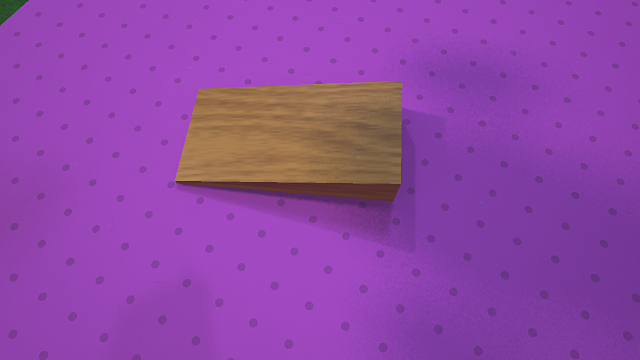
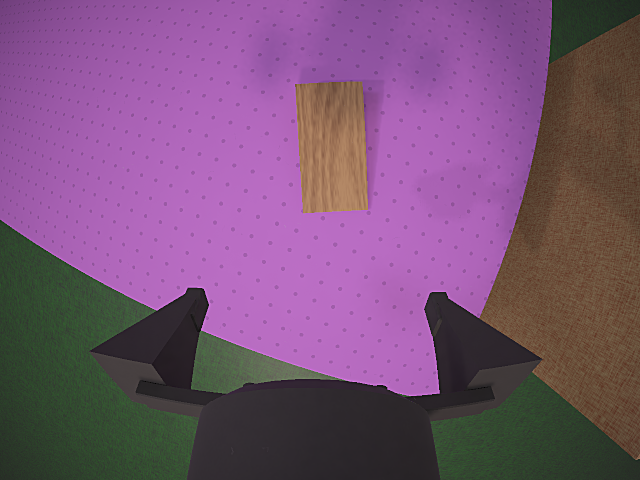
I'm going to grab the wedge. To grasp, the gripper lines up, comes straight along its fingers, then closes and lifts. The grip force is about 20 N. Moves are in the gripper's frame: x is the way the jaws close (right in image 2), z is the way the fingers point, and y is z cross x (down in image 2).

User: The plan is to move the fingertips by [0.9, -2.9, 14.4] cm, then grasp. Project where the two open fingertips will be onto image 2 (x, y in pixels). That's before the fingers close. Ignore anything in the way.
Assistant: [267, 134] and [393, 137]

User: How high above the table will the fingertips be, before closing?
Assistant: 1.2 cm

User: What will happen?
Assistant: It's held firmly, and lifts cleanly.

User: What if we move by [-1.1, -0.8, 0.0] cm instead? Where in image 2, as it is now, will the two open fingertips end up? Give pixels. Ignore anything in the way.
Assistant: [179, 283] and [406, 288]

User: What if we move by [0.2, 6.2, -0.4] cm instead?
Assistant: [235, 374] and [403, 377]

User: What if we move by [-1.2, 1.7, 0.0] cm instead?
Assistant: [191, 318] and [393, 324]

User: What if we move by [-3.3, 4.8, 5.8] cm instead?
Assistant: [200, 281] and [341, 285]
